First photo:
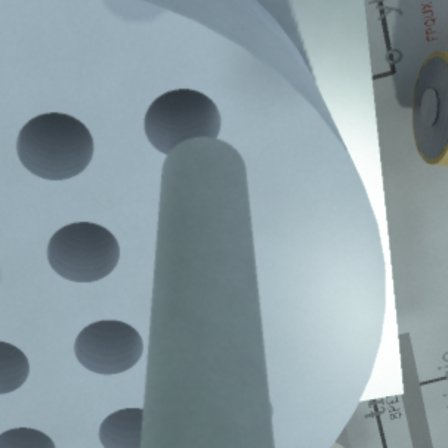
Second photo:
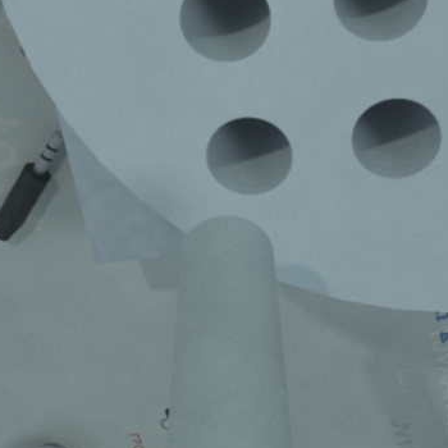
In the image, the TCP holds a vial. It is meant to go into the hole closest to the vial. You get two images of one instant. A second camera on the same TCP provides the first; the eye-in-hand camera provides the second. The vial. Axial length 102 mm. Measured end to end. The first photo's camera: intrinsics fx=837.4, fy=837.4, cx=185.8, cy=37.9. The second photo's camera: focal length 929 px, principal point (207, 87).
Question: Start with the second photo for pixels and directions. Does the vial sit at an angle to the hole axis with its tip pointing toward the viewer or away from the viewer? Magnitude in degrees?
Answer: Away, 0.6°

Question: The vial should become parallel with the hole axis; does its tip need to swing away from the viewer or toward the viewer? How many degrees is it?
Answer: Toward, 0.6°

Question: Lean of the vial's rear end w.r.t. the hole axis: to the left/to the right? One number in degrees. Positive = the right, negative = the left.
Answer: 4.0

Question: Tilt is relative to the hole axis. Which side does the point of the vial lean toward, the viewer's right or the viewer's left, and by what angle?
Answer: The viewer's left, 4.0°

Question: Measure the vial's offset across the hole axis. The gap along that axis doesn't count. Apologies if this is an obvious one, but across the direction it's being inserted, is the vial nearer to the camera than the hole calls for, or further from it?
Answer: further

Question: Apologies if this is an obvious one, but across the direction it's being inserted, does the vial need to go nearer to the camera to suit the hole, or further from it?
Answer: nearer

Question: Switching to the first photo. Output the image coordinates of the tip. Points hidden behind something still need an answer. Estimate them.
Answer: (203, 171)

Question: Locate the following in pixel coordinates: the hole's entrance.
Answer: (182, 123)

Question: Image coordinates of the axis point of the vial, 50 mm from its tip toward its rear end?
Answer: (206, 399)

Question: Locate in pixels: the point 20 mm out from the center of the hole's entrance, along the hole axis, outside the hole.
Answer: (188, 176)

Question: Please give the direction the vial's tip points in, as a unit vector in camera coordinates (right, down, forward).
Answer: [0.01, -0.37, 0.93]

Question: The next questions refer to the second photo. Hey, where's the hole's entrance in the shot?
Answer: (249, 156)

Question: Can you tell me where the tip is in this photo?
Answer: (227, 252)

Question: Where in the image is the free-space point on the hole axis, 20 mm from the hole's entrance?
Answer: (243, 213)

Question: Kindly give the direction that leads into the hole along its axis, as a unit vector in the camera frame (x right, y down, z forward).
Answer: [0.08, -0.38, 0.92]

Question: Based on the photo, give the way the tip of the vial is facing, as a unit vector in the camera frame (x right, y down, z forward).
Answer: [0.01, -0.37, 0.93]

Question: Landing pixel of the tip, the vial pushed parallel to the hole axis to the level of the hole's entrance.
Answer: (235, 176)

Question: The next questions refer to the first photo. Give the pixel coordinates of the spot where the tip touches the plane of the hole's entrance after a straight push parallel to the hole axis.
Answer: (194, 105)

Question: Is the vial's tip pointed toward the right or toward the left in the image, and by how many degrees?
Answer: Toward the right, 4.0°

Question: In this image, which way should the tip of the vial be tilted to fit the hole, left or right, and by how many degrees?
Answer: Left, 4.0 degrees
